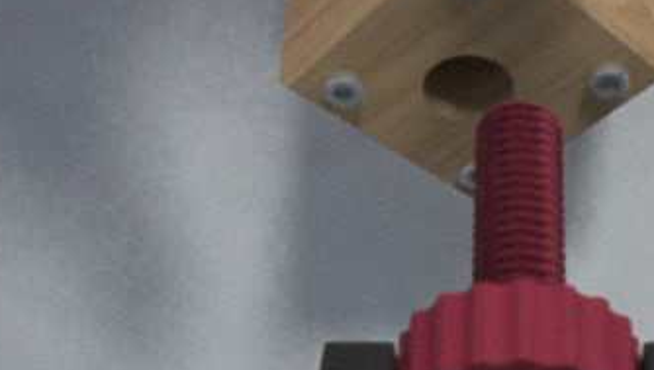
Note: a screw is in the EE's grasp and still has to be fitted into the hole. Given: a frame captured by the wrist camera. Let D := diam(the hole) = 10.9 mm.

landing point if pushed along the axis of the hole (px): (516, 79)

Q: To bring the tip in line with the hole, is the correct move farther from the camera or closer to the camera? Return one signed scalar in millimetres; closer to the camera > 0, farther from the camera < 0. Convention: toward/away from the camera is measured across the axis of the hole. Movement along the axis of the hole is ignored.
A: -1.5

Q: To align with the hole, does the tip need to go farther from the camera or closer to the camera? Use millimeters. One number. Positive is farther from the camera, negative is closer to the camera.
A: 1.5
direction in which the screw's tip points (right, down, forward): [0.00, -0.86, 0.52]
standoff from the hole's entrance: 7.8 mm
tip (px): (518, 129)

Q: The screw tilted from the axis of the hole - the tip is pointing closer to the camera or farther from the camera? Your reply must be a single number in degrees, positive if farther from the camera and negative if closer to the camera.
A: 0.8

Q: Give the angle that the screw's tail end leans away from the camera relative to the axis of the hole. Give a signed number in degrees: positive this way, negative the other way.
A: -0.8
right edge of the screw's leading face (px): (561, 129)
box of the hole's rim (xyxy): [422, 55, 514, 122]

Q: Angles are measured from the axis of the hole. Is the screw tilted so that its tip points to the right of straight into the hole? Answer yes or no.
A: yes
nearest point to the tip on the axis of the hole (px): (468, 139)
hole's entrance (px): (468, 89)
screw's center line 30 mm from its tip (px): (518, 351)
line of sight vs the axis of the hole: 45.3 degrees
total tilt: 2.0 degrees
